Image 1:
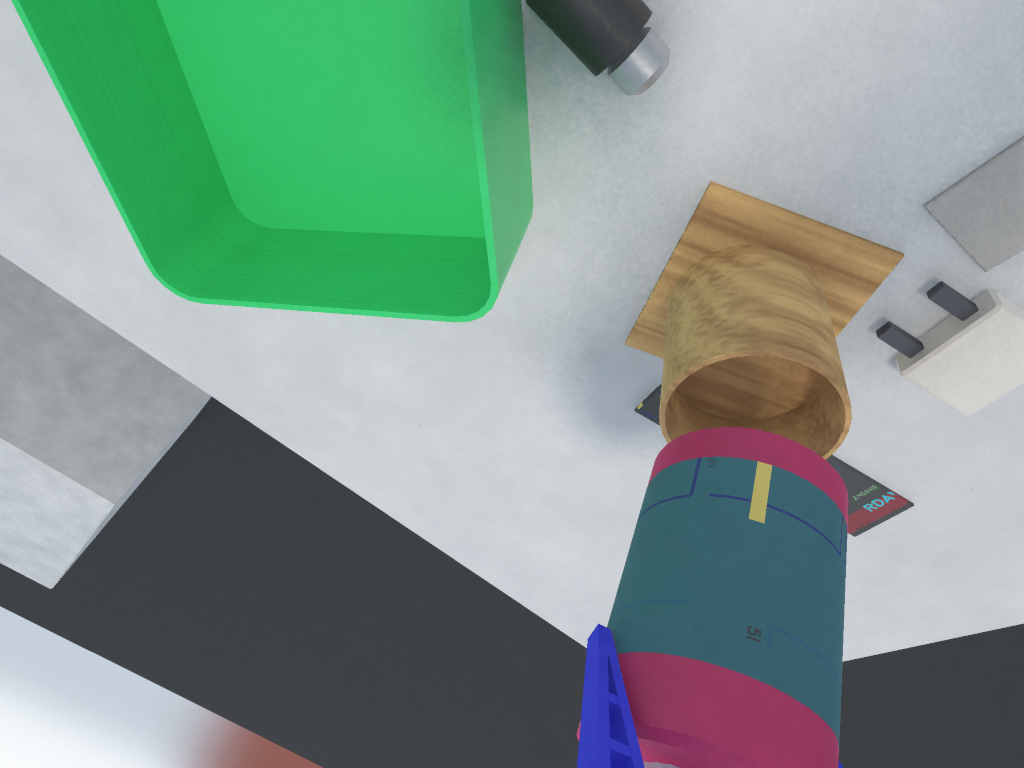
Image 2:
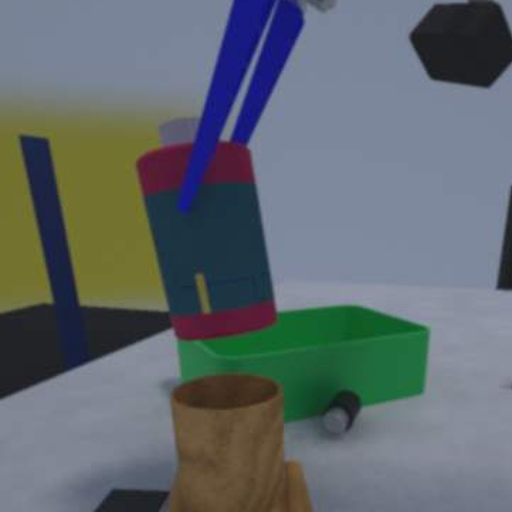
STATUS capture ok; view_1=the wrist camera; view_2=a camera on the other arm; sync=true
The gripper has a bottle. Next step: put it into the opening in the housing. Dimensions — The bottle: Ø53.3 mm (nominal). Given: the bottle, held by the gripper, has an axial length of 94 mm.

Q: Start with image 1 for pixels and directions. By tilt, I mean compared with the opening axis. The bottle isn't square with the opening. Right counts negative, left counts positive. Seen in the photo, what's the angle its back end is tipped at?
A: 9.2°
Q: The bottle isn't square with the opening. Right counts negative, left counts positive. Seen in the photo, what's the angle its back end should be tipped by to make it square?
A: -9.2°
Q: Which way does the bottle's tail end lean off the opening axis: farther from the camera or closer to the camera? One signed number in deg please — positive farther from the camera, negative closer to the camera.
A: 2.9
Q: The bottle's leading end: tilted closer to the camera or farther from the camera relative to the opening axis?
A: Closer
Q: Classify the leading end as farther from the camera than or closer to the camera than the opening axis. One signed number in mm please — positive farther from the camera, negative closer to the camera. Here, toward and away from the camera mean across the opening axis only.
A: -5
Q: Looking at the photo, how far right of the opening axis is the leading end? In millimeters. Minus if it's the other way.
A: -3
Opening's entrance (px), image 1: (751, 421)
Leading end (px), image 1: (745, 484)
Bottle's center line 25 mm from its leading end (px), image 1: (733, 558)
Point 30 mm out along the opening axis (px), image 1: (755, 492)
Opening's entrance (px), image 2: (226, 390)
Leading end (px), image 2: (227, 330)
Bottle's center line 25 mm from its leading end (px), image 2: (218, 281)
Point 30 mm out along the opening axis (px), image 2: (222, 334)
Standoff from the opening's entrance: 31 mm
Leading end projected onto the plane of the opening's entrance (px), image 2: (231, 387)
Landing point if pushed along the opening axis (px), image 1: (742, 411)
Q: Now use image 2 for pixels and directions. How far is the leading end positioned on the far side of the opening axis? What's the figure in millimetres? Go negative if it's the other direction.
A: 5
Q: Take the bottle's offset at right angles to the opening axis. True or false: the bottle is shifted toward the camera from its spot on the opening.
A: False
